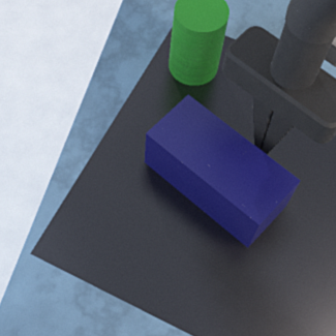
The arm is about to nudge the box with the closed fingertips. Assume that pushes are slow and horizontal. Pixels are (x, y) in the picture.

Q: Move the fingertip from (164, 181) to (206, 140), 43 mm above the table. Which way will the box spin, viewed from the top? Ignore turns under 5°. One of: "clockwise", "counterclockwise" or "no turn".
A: clockwise
